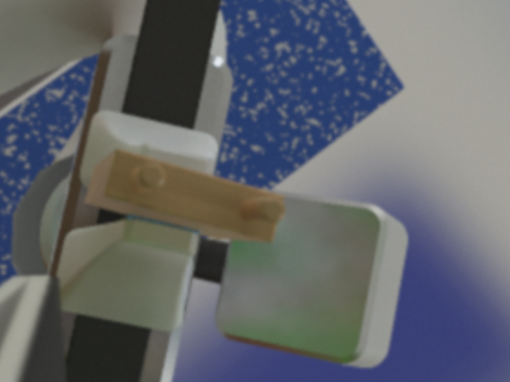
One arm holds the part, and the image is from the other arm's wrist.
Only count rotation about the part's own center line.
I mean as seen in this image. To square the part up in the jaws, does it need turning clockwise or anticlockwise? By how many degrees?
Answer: 3° anticlockwise
